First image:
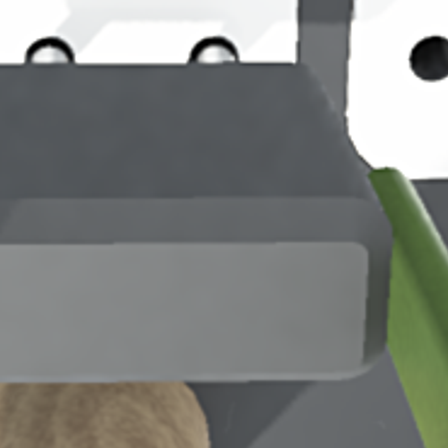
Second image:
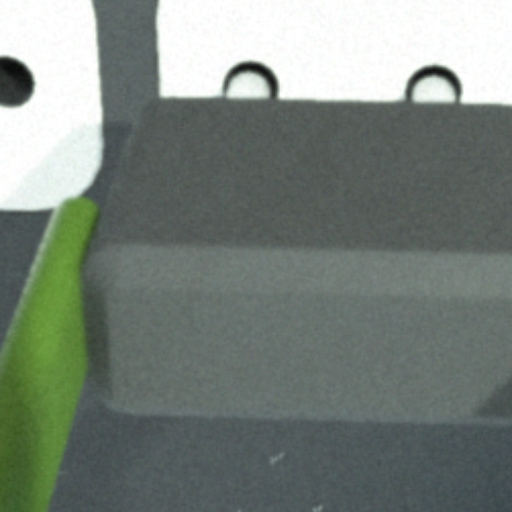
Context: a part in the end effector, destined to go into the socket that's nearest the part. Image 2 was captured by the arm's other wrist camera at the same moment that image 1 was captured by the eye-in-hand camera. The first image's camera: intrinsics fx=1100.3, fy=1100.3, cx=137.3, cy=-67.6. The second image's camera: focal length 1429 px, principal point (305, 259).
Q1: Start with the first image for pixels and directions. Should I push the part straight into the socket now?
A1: Yes. It's lined up and straight, so guide it straight in.
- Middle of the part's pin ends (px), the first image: (132, 63)
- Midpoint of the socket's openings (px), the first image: (131, 60)
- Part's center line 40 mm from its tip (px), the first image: (137, 240)
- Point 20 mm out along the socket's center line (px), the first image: (133, 131)
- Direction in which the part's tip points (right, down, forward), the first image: [-0.01, -0.24, 0.97]
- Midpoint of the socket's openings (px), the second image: (342, 89)
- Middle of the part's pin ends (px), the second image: (340, 92)
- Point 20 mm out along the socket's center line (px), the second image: (338, 172)
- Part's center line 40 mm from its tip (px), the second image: (331, 288)
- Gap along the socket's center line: 1.0 mm
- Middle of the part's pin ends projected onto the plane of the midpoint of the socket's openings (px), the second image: (341, 88)
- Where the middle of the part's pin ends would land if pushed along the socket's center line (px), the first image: (132, 60)
